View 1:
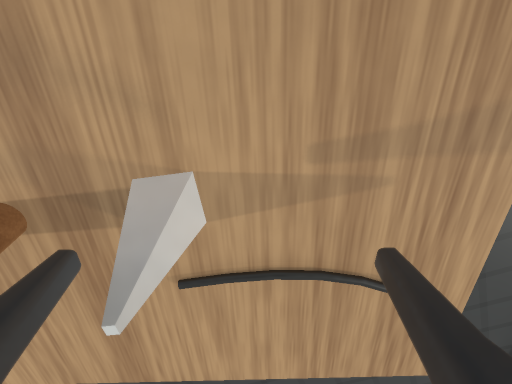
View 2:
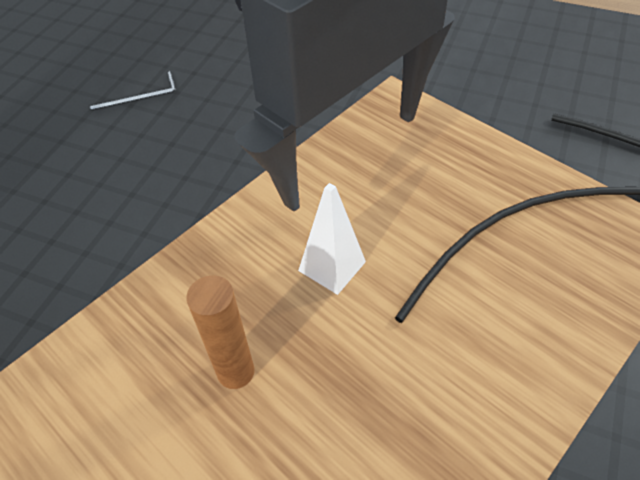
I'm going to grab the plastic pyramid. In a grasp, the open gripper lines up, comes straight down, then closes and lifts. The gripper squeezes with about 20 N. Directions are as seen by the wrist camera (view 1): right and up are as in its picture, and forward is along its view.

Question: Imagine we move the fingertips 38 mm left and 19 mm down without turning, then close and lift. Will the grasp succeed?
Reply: Yes.
